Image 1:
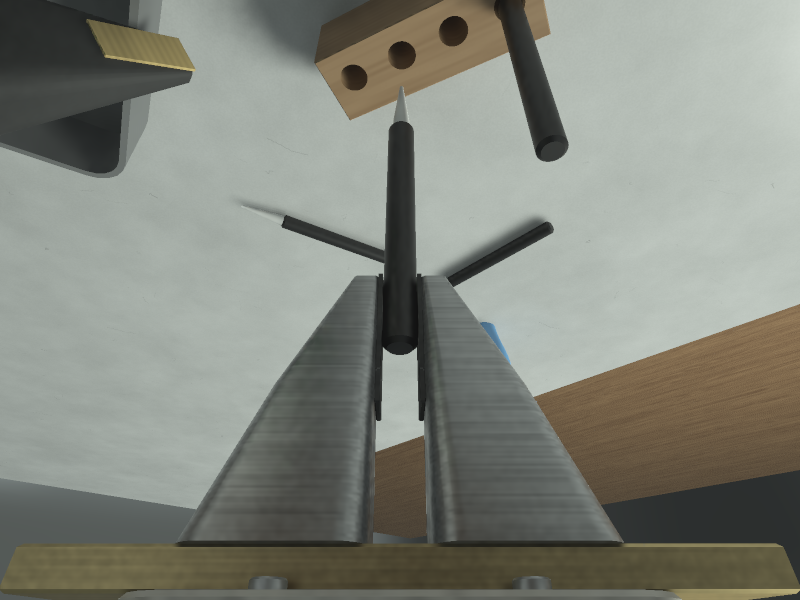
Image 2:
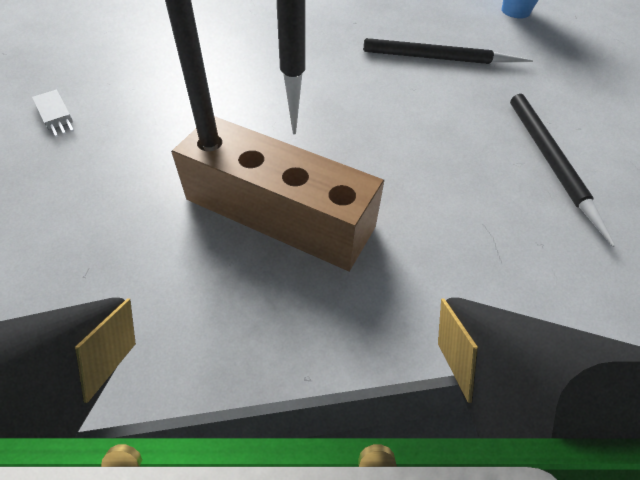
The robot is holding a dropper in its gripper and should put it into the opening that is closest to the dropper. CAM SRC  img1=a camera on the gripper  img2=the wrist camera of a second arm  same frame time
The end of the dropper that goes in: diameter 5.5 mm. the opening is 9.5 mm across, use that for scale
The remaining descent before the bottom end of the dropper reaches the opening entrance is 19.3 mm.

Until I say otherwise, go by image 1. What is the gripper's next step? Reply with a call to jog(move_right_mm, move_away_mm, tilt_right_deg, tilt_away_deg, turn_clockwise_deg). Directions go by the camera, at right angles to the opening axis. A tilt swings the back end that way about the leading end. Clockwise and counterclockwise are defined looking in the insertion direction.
jog(0.1, 0.0, 0, 0, 0)
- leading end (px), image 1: (401, 87)
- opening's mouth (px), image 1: (401, 55)
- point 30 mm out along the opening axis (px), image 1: (401, 107)
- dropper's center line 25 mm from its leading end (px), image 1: (401, 136)
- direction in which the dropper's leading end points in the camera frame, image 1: [0.01, -0.81, 0.58]
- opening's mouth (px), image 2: (295, 176)
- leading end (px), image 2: (294, 133)
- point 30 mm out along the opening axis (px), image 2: (293, 104)
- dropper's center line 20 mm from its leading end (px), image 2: (292, 77)
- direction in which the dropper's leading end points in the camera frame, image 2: [-0.03, 0.60, 0.80]
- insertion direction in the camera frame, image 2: [-0.02, 0.60, 0.80]
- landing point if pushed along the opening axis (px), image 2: (295, 176)
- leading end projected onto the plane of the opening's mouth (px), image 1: (401, 55)
